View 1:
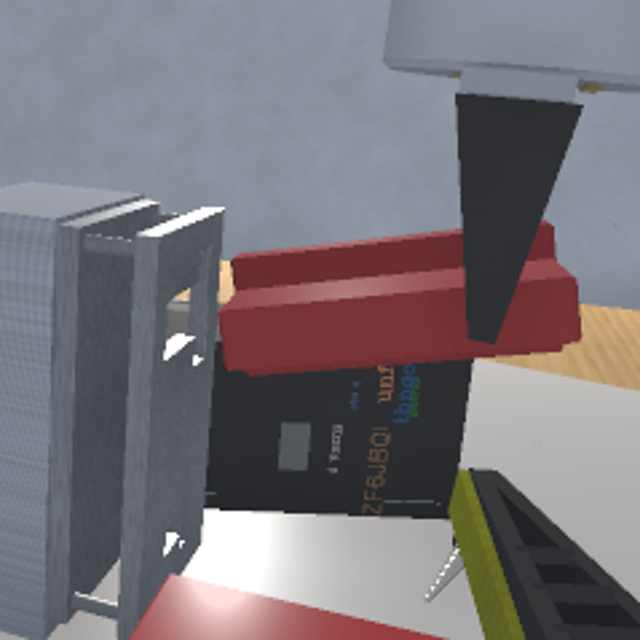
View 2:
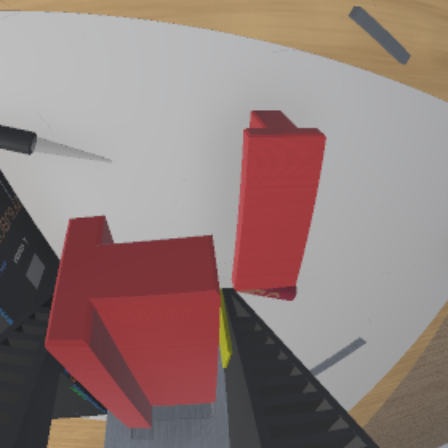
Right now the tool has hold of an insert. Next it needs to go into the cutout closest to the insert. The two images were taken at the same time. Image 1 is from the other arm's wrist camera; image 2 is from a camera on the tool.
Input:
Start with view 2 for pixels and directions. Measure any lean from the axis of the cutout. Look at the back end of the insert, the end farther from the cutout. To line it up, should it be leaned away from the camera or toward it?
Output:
Away

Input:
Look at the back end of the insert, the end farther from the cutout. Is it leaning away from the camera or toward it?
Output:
Toward it

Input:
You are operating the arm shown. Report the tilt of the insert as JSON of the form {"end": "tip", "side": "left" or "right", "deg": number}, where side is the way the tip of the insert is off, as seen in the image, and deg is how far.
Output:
{"end": "tip", "side": "right", "deg": 5.5}

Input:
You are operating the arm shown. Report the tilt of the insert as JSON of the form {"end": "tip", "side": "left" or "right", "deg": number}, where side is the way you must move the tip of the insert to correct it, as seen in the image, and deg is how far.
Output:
{"end": "tip", "side": "left", "deg": 5.5}
